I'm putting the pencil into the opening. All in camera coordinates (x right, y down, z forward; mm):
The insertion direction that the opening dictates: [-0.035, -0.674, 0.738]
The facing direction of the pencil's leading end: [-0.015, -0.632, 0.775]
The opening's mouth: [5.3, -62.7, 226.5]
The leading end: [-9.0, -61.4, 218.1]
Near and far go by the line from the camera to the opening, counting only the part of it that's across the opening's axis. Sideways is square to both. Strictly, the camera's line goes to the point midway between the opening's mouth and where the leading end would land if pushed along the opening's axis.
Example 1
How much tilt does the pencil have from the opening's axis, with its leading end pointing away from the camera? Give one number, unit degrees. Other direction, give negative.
3

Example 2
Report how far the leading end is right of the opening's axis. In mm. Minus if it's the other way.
-14.3

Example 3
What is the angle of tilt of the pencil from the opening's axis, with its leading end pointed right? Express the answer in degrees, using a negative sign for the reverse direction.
1

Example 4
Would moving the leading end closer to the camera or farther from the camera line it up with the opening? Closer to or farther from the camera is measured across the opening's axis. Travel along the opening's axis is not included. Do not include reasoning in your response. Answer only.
farther
